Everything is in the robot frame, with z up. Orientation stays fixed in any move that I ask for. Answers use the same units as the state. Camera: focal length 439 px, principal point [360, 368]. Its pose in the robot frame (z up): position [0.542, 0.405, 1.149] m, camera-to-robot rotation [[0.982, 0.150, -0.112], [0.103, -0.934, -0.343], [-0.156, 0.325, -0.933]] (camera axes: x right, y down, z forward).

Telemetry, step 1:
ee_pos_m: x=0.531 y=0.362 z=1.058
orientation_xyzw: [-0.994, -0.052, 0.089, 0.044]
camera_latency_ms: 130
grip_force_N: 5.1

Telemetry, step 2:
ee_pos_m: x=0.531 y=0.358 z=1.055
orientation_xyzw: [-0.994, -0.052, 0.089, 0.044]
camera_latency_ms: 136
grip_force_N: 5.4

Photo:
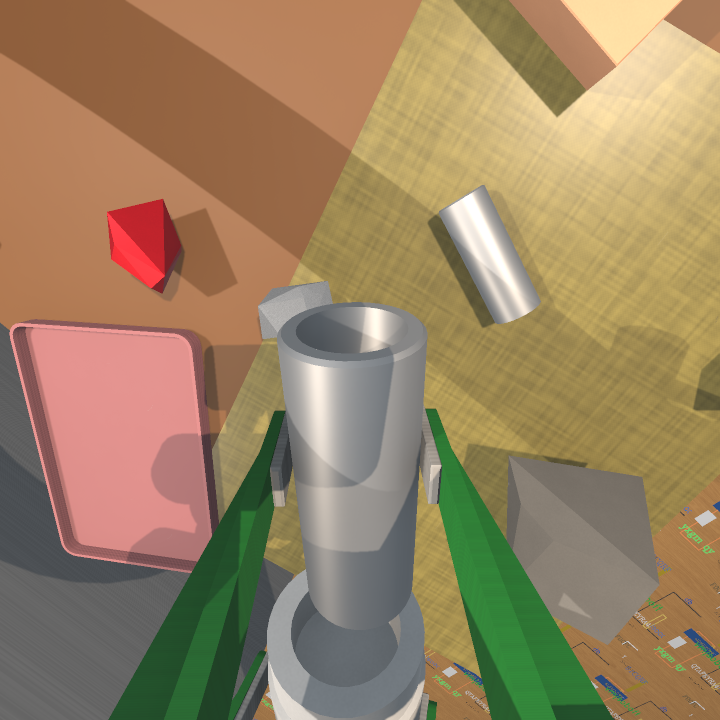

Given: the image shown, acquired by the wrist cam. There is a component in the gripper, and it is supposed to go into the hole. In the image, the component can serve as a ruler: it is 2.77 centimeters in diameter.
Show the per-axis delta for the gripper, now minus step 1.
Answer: x=0.000 y=-0.004 z=-0.003
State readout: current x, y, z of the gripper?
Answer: x=0.531 y=0.358 z=1.055
